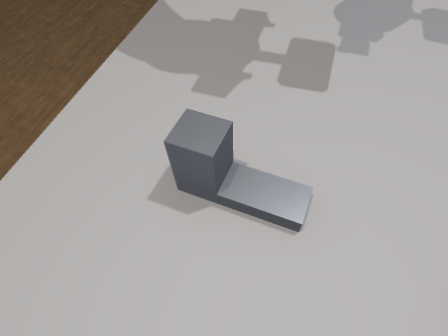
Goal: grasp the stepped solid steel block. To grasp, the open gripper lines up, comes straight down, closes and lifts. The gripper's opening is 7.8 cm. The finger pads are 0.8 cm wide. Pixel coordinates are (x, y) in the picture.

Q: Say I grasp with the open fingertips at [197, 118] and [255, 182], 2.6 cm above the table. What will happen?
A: It slips out as the fingers close.
